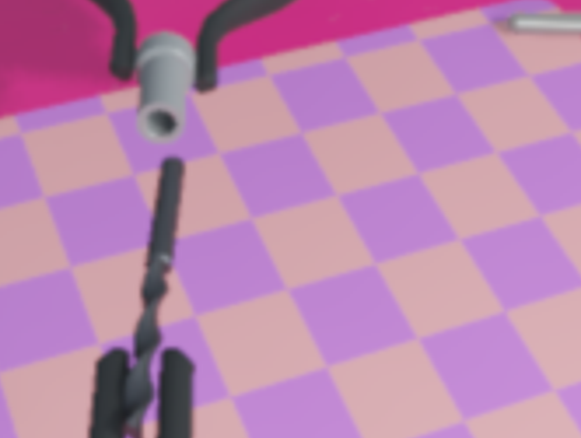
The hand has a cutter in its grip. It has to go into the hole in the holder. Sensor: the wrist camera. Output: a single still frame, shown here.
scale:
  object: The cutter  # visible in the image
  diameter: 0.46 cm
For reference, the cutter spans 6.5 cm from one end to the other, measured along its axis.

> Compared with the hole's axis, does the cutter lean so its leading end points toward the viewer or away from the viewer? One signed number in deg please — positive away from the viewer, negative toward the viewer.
4
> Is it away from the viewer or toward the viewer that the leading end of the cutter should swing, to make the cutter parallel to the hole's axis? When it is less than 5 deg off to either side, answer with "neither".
neither
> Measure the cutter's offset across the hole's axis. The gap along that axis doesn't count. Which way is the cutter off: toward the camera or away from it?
Toward the camera, 5.2 mm.
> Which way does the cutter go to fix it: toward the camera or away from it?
Away from the camera, 5.2 mm.
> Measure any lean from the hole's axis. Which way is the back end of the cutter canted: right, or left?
It's canted left.
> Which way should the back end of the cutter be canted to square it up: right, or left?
It should be canted right.
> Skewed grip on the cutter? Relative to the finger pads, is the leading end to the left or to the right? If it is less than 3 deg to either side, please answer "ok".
ok
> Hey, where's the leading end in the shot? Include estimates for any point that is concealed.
(173, 165)
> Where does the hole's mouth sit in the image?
(160, 124)
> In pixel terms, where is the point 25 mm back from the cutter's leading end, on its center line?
(160, 250)
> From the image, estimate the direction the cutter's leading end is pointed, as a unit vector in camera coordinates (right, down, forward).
[0.02, -0.67, 0.74]
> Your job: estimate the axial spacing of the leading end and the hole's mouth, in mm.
19.6
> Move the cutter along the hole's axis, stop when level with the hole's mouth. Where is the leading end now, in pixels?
(177, 103)
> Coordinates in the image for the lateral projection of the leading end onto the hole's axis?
(155, 186)
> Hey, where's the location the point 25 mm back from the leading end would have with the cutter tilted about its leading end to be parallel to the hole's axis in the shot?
(167, 258)
